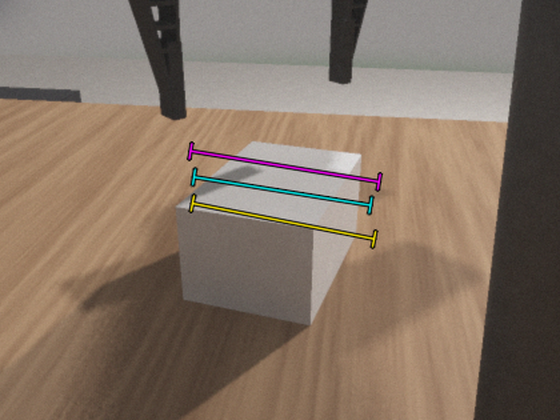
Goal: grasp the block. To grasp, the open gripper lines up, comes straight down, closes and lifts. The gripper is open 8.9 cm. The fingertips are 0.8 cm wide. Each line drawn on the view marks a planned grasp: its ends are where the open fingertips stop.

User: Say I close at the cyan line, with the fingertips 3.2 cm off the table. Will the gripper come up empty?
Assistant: No
